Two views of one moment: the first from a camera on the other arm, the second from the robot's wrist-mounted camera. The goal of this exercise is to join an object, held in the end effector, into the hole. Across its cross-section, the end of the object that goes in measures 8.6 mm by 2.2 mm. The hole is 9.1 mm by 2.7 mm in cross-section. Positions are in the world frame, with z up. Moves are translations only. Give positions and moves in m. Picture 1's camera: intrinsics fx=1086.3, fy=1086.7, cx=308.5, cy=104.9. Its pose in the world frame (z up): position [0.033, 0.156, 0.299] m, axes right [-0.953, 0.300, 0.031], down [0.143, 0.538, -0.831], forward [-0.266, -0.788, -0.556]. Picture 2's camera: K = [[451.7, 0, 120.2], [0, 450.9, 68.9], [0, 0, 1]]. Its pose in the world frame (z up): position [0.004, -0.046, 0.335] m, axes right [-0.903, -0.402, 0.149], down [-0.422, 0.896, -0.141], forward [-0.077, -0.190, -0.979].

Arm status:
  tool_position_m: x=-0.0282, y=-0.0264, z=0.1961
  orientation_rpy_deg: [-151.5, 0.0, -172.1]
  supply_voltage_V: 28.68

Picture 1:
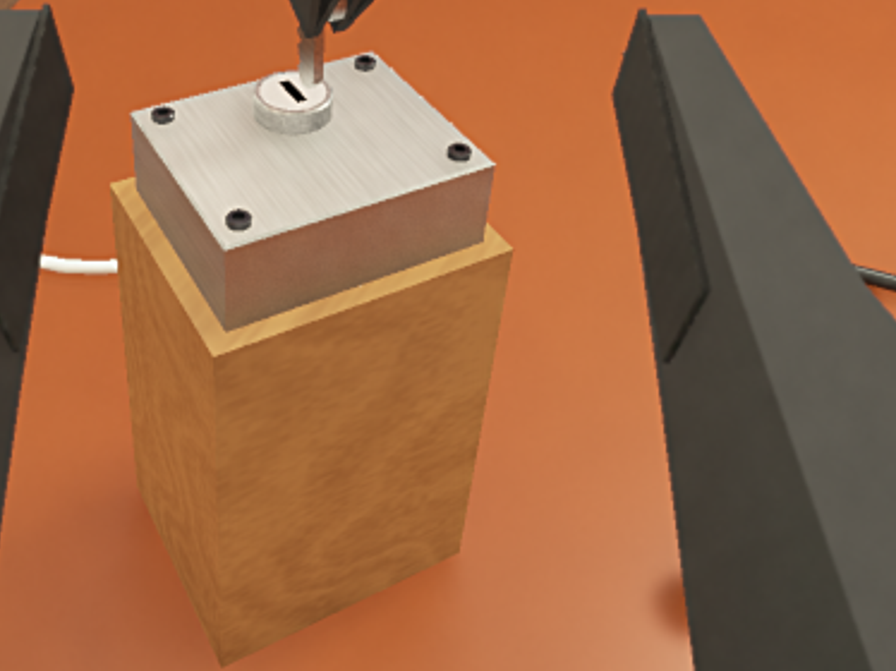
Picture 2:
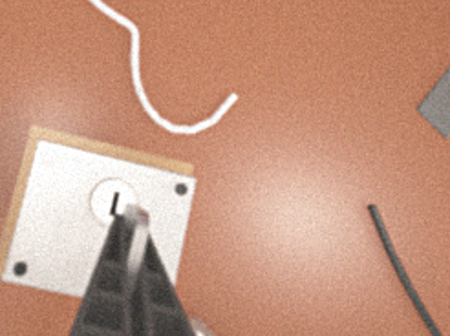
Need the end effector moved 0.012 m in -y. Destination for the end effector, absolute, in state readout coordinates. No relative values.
x=-0.0282, y=-0.0384, z=0.1961
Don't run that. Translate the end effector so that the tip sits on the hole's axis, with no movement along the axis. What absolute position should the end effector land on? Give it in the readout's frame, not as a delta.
x=-0.0271, y=-0.0335, z=0.1961
